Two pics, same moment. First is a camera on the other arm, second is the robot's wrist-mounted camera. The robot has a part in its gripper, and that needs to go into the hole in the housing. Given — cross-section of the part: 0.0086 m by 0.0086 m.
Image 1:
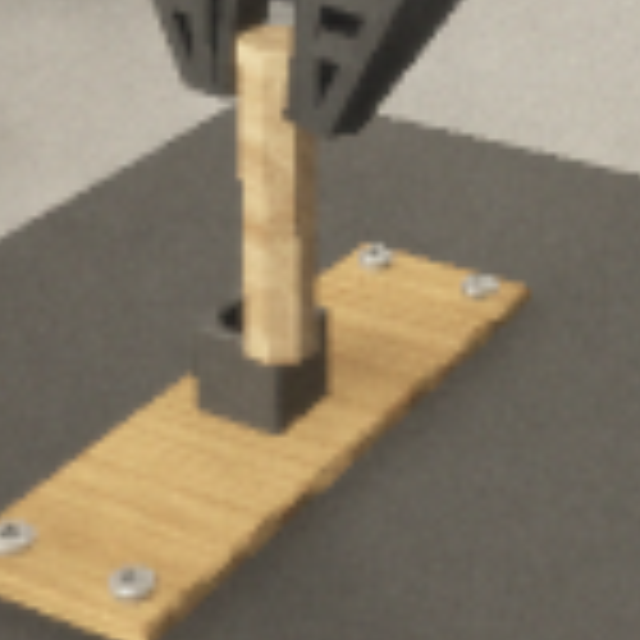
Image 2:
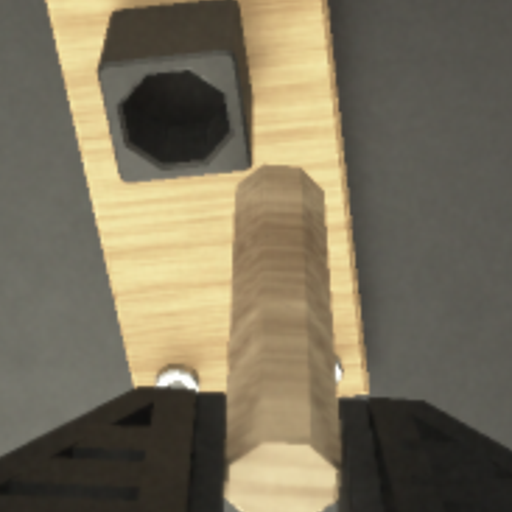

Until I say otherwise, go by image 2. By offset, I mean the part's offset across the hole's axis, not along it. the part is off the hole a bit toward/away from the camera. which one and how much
away, 7.2 mm

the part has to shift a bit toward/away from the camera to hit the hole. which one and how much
toward, 7.2 mm

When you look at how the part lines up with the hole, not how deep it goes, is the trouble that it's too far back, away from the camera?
Yes

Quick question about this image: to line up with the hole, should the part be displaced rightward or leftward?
It should be displaced leftward.
